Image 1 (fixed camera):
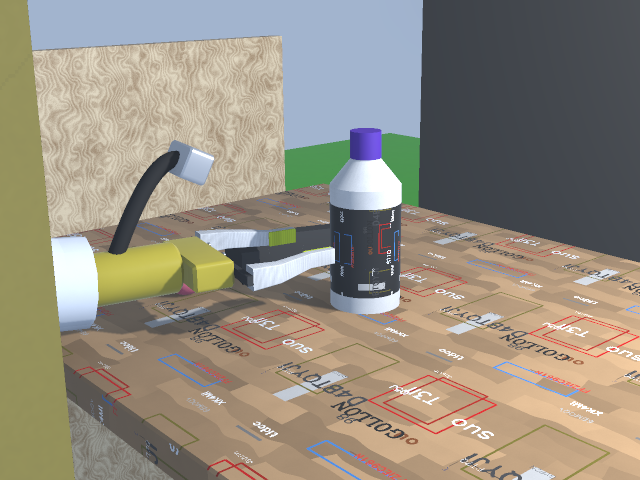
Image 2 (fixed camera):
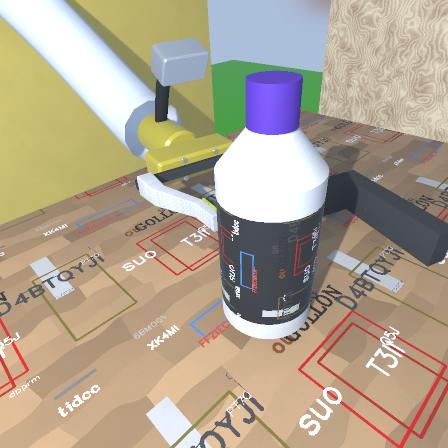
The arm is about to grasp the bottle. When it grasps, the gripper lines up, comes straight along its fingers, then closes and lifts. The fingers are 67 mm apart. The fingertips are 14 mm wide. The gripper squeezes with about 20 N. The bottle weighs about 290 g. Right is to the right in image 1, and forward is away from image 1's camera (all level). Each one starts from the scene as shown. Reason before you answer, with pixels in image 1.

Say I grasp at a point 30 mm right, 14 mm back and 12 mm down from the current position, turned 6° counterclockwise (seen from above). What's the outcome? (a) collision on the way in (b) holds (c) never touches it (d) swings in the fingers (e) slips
Open fingertips: [324, 252] and [367, 270]
Their height above the table: 43 mm
Way in: clear.
The fingers overlap it by 10 mm from their tips.
They meet a corner or a slope.
That's too steep for friction to hold.
Answer: e

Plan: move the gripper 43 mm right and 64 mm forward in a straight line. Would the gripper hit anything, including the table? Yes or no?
Path of the gripper's tip: [312, 244] to [357, 225]
Height above the table: 56 mm to 56 mm
After 12 mm, a finger hits the bottle at [337, 243].
Answer: Yes

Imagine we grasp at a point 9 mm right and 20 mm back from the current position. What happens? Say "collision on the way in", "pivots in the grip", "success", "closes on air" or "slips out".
Open fingertips: [305, 241] and [341, 260]
Their height above the table: 55 mm
Way in: clear.
Between the pads: nothing. They close 10 mm short of it.
Answer: closes on air

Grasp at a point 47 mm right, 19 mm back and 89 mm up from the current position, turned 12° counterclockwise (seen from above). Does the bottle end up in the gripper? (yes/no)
Open fingertips: [339, 146] and [391, 157]
Their height above the table: 145 mm
Way in: clear.
The fingers overlap it by 2 mm from their tips.
They only catch its edge, so the first finger pushes it aside.
Answer: no

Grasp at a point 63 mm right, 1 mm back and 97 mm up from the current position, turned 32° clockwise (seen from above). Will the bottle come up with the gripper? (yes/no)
Open fingertips: [383, 146] and [382, 133]
Their height above the table: 152 mm
Way in: clear.
The fingers overlap it by 29 mm from their tips.
Width at the pads: 27 mm
Once gripped, the pads press on it head-on.
Weight: about 290 g
Center of mass: [365, 233]
The pads can hold that.
Answer: yes
